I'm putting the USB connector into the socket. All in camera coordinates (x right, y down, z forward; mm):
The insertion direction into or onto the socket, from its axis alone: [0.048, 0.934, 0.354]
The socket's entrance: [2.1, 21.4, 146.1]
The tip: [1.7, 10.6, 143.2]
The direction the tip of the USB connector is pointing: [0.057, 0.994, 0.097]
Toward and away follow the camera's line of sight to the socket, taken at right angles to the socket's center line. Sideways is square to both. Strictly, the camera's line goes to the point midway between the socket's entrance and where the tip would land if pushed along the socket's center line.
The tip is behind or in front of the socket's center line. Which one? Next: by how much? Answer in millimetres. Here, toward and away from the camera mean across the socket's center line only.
1.2 mm behind
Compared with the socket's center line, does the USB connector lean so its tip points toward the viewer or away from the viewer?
toward
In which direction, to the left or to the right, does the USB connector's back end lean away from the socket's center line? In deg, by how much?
0 degrees
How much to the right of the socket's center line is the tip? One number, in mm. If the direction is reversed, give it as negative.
0.1
